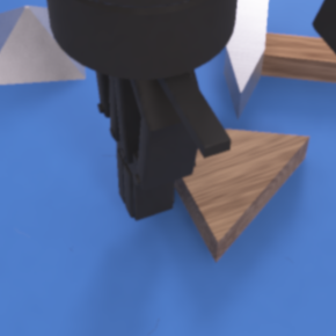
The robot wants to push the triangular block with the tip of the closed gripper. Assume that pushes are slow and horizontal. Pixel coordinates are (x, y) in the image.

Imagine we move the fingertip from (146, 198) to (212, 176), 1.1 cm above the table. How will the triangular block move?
It slides along with almost no turn.
